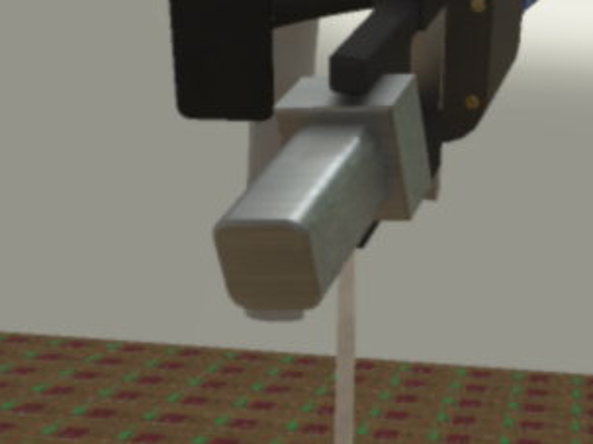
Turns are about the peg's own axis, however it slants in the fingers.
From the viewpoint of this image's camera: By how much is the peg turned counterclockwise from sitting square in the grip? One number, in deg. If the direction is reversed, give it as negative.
10.9
